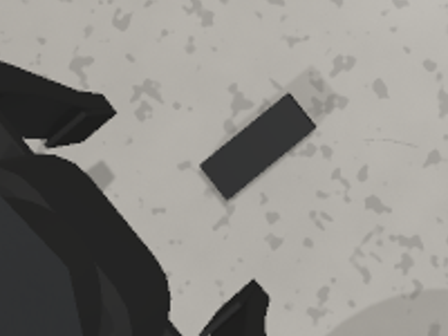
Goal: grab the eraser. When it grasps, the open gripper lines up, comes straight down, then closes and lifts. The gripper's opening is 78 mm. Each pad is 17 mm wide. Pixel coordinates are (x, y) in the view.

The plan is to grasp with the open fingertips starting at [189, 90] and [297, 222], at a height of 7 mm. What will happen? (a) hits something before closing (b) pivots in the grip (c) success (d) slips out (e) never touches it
c
